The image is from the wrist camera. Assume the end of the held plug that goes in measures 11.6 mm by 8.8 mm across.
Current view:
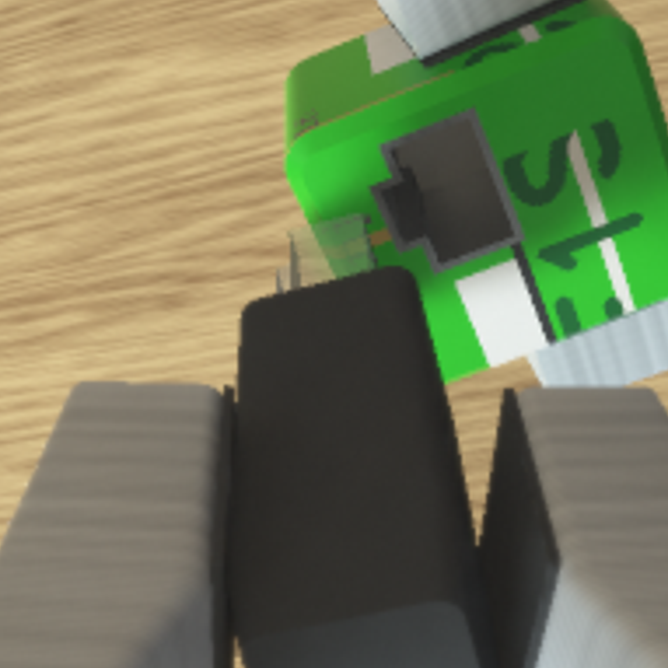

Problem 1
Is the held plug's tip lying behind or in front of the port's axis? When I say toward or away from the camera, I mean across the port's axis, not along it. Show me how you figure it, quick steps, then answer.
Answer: Leading end at (342, 274), port at (454, 193)
Gap along the axis ≈ 0.2 mm
Pushed straight in, it lands at (342, 274)
Its miss has a component of 58.8 px away from the viewer
Scale that way ≈ 9.9 px/mm
Offset = 58.8 / 9.9 = 5.9 mm
Answer: Behind

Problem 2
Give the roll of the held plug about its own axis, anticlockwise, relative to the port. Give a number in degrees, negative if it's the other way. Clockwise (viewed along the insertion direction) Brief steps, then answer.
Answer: Across its leading end, its midline runs from (295, 286) to (389, 262)
Matched to the port, that would run from (297, 291) to (387, 257)
So it's rolled about 8° clockwise
Answer: -8

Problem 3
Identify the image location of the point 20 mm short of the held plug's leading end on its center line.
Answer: (353, 407)

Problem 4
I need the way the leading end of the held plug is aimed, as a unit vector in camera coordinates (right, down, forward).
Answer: [0.01, -0.47, 0.88]

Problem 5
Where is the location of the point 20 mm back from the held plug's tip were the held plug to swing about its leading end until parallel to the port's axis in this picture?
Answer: (353, 407)
